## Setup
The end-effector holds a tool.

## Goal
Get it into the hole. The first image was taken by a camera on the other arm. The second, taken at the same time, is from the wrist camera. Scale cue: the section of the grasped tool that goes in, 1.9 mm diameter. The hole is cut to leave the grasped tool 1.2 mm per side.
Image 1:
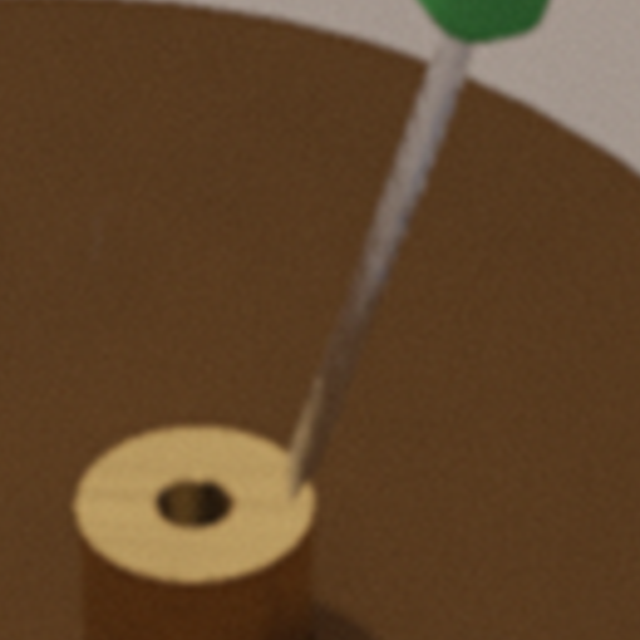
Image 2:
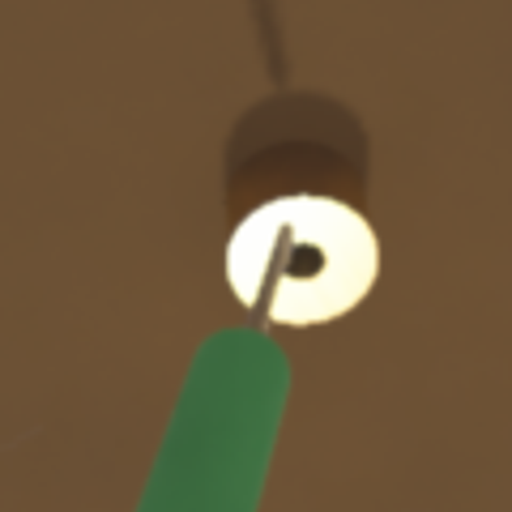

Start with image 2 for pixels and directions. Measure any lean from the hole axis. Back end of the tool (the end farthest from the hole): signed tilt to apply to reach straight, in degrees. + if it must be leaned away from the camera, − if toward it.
14.2°
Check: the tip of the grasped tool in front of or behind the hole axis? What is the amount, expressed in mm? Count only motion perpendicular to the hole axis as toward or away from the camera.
In front, 5.7 mm
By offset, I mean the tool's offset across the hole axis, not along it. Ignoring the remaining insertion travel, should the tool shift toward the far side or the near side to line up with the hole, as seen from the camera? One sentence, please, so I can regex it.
It should shift toward the far side.
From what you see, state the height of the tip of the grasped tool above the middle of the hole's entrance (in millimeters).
1.8 mm
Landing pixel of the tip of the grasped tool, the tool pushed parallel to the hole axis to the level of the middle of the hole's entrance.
[288, 209]
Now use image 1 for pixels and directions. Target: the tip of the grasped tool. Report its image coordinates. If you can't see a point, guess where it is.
[289, 501]
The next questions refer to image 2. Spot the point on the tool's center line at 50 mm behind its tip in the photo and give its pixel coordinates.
[214, 455]
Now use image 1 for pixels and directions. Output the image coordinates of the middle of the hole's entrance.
[194, 502]
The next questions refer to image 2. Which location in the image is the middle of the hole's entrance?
[302, 261]
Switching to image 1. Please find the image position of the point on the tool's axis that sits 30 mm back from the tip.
[445, 77]
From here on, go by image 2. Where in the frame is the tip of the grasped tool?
[289, 220]
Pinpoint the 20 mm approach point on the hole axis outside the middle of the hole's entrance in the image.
[318, 392]
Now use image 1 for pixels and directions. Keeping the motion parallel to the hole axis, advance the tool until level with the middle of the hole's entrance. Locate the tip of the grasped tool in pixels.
[289, 525]
